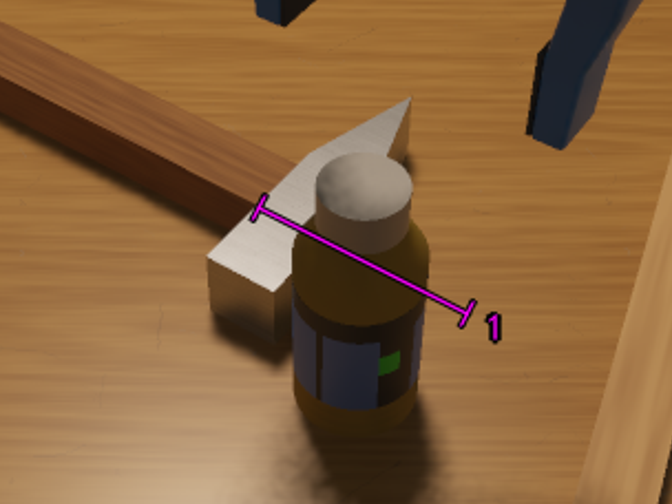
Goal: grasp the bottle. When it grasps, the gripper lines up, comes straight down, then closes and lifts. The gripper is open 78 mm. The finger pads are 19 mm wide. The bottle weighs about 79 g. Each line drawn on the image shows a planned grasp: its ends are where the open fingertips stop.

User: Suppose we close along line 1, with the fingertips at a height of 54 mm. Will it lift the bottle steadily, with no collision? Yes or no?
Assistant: Yes
